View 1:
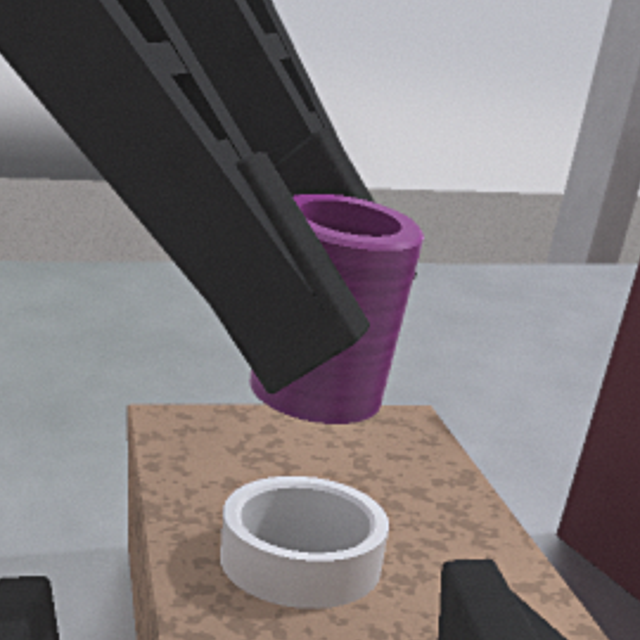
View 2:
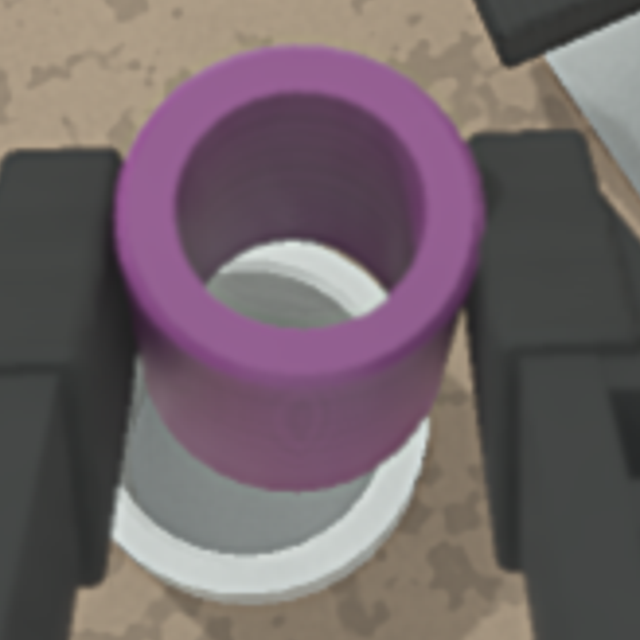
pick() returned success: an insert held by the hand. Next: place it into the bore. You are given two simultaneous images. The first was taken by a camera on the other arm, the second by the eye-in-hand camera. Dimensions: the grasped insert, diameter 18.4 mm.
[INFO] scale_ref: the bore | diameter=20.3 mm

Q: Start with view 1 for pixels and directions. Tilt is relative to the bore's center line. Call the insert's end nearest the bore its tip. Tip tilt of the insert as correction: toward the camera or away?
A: As correction, the tip should be tilted 4° toward the camera.
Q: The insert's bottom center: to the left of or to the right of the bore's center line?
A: Left
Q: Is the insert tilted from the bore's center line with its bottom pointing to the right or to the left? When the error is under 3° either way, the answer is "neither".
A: Left
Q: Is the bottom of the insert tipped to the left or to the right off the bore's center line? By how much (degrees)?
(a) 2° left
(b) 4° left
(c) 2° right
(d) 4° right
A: b
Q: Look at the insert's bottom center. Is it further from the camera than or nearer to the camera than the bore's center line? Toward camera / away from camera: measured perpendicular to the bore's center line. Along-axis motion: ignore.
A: Nearer
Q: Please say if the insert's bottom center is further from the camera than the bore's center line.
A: No
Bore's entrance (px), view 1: (306, 515)
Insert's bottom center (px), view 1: (315, 390)
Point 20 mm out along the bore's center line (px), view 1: (321, 393)
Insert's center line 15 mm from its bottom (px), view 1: (337, 283)
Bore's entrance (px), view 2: (246, 409)
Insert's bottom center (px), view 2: (293, 341)
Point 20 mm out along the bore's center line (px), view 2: (230, 353)
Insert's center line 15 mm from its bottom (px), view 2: (297, 260)
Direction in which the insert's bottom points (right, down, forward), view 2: [-0.03, 0.35, 0.93]
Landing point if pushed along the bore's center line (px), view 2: (301, 404)
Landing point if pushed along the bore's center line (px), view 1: (299, 527)
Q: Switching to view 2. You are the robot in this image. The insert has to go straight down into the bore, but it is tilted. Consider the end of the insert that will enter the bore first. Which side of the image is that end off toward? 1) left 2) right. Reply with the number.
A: 1
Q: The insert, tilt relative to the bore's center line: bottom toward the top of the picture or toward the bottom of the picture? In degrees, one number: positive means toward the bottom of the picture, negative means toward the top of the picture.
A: 5
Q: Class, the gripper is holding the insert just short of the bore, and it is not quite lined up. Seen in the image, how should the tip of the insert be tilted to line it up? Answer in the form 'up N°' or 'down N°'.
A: up 5°
